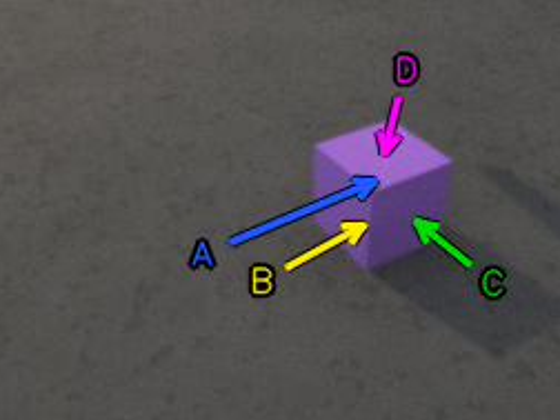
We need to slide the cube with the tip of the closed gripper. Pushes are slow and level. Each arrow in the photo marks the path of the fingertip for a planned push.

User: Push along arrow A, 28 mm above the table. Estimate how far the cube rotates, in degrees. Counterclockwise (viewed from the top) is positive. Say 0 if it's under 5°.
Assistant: 17
